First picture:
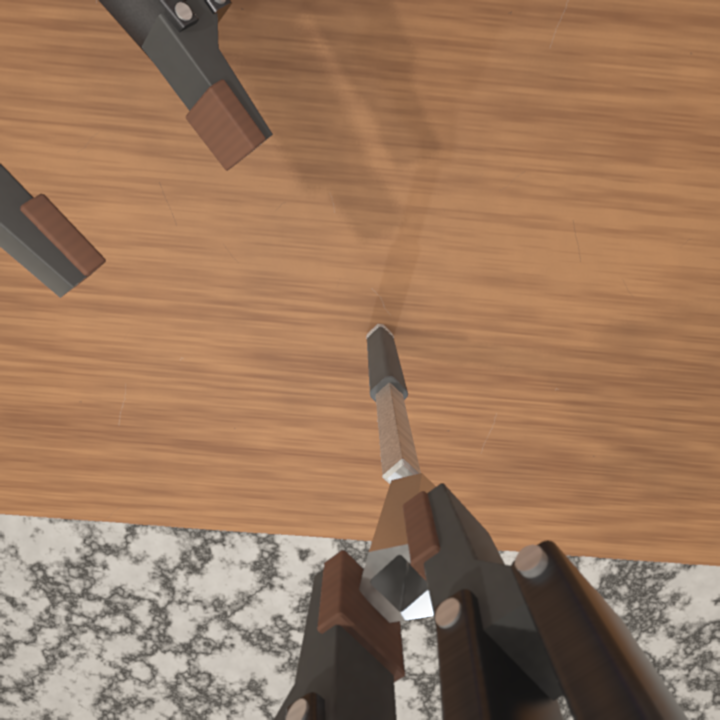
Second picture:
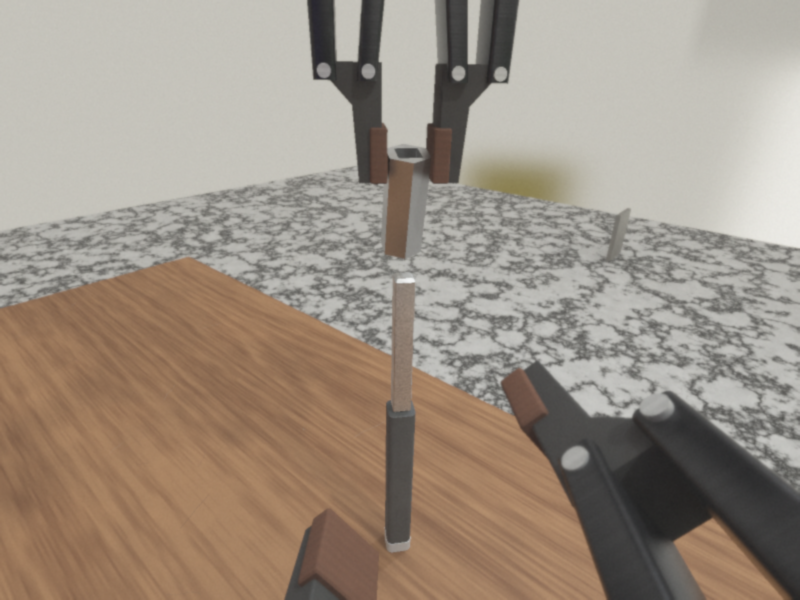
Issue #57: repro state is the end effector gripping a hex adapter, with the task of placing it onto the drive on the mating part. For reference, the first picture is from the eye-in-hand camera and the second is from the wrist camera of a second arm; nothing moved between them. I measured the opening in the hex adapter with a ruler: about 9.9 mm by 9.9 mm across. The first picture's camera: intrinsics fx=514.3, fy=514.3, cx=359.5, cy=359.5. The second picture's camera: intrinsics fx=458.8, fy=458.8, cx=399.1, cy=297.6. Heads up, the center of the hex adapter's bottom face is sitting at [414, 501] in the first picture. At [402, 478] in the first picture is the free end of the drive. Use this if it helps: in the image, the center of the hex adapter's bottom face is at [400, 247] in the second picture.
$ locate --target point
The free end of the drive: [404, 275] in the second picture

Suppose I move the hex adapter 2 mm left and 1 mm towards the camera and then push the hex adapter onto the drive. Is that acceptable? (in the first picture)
No. Swing the hex adapter's rear end 8 deg right and 11 deg away from the camera, pivoting on its leading end. Turn it 3 deg clockwise, as seen from its rear end. Then make that move, and slide it straight on.
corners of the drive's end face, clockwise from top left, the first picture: [385, 478], [402, 463], [419, 478], [402, 493]
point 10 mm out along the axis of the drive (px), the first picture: [405, 495]
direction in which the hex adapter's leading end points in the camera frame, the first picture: [0.17, -0.13, 0.98]
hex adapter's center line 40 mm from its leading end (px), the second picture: [407, 163]
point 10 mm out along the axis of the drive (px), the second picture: [404, 255]
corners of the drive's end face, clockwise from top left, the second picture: [394, 272], [410, 272], [413, 278], [397, 279]
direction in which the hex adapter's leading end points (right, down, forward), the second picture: [-0.07, 0.77, 0.64]
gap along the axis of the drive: 13 mm
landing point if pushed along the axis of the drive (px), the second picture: [400, 274]
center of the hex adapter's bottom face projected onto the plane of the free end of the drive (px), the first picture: [410, 479]
